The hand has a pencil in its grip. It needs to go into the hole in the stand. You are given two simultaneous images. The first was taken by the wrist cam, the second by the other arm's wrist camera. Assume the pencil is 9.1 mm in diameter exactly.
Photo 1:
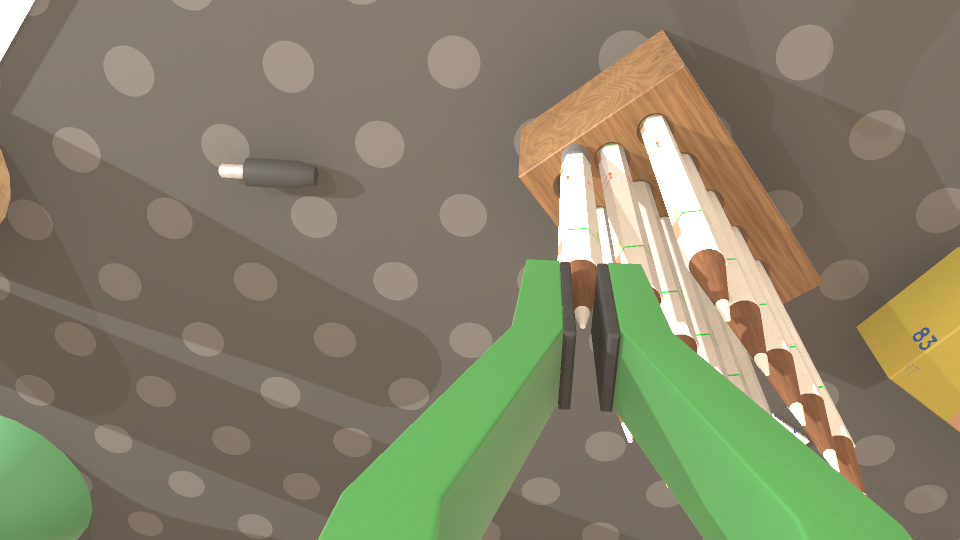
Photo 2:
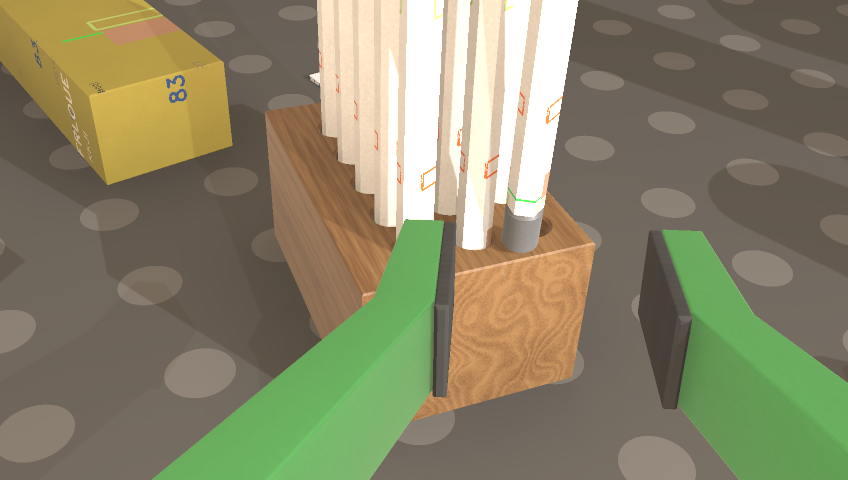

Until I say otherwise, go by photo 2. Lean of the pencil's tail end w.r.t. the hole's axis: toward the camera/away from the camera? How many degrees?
9 degrees toward
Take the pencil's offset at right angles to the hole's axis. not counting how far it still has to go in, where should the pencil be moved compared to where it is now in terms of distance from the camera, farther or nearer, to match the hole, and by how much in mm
farther, 10.7 mm
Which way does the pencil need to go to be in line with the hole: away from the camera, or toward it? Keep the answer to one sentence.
It needs to go away from the camera.
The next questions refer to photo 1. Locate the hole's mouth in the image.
(570, 186)
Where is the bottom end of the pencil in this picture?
(575, 156)
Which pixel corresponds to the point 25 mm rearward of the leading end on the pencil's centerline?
(576, 175)
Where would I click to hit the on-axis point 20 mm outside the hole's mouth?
(572, 212)
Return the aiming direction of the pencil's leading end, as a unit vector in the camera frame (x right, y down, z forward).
[0.11, -0.36, 0.93]
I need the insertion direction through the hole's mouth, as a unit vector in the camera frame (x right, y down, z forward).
[0.07, -0.50, 0.86]
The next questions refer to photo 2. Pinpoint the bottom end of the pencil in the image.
(519, 242)
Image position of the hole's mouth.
(530, 224)
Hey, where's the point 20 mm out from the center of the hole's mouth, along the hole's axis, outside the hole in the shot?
(538, 157)
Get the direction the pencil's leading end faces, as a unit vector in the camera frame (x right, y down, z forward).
[-0.03, 0.70, 0.71]
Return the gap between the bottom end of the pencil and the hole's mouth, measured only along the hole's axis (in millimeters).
1.6
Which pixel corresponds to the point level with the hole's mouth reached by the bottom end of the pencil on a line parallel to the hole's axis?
(518, 247)
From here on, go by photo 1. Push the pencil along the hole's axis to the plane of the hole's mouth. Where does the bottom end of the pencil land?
(575, 155)
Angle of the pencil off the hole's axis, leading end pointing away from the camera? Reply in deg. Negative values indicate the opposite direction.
9
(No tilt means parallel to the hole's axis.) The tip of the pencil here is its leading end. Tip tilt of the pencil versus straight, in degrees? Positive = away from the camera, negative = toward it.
+9°
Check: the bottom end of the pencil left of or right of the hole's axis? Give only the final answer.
right
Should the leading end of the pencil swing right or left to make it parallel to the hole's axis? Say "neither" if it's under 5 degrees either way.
neither
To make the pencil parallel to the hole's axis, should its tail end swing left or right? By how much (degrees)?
1 degree right
